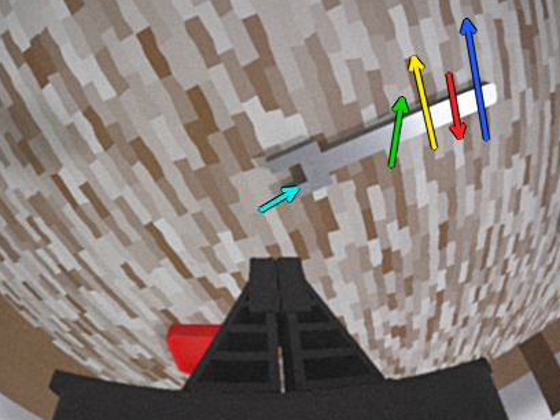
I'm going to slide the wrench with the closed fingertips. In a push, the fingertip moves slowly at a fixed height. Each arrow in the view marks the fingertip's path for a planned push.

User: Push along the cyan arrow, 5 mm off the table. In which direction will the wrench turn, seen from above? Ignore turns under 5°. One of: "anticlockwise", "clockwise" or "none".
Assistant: none
